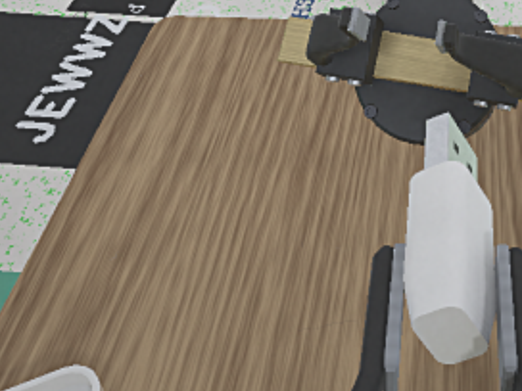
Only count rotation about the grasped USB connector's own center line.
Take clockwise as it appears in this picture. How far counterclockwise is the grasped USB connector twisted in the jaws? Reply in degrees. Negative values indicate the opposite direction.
28
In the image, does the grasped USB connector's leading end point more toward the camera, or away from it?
Away
